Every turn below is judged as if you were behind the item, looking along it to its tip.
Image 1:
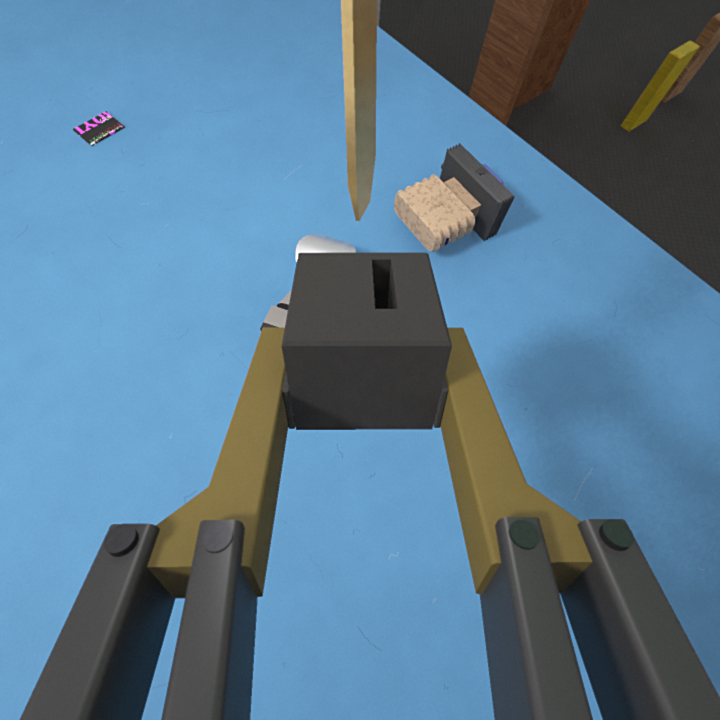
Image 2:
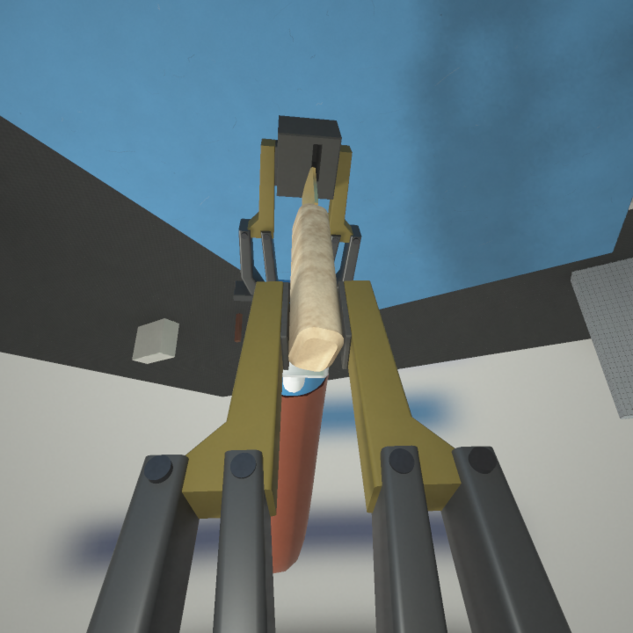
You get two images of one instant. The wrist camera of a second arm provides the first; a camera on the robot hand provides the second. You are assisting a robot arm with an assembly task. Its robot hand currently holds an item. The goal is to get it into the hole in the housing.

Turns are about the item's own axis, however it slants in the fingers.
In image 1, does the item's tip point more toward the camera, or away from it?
Away
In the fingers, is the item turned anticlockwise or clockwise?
Clockwise
